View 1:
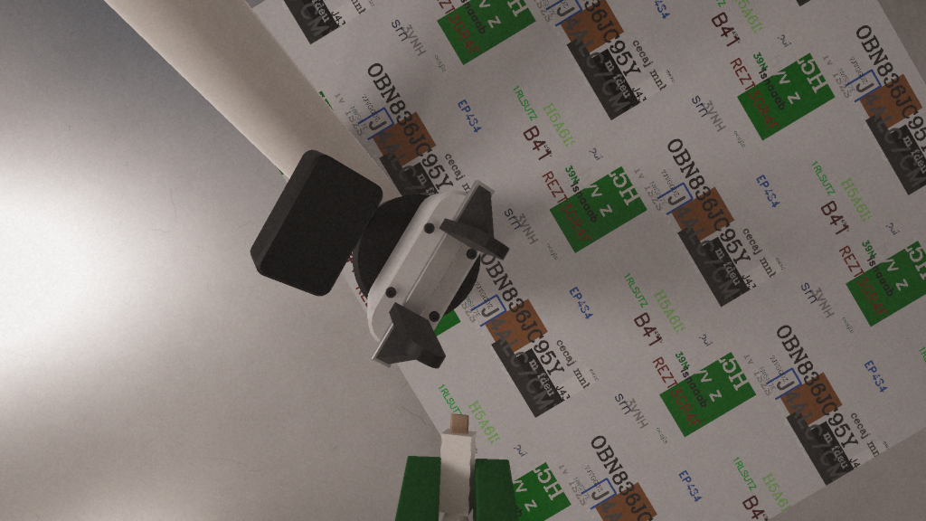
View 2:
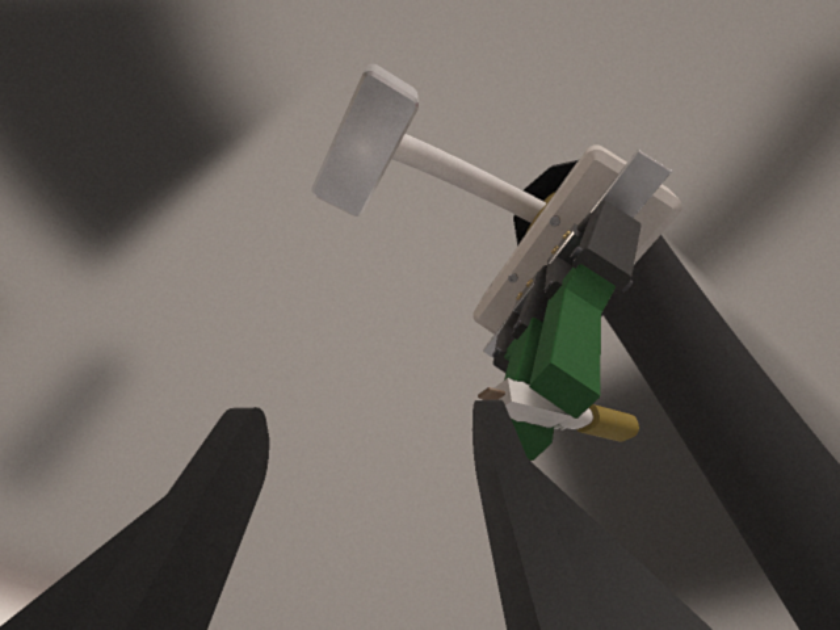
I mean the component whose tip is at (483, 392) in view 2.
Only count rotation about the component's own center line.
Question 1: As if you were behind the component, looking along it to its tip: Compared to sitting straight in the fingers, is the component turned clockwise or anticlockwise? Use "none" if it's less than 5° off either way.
anticlockwise

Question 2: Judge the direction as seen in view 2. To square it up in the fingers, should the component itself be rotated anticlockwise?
yes

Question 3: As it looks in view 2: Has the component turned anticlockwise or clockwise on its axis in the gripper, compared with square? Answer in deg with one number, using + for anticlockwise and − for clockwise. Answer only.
-16

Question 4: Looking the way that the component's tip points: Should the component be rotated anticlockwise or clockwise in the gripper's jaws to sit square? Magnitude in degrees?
16° clockwise
